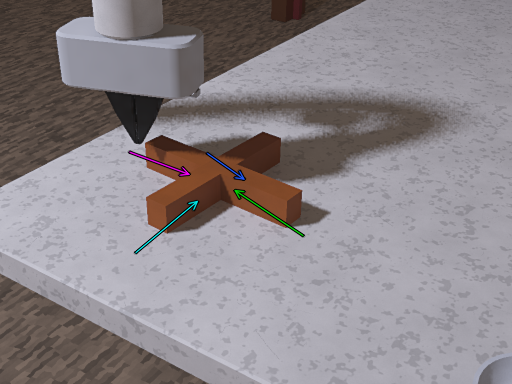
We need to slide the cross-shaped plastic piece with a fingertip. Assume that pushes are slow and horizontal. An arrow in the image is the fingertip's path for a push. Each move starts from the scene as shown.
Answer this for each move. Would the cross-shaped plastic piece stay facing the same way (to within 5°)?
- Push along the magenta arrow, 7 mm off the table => Yes.
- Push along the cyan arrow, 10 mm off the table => Yes.
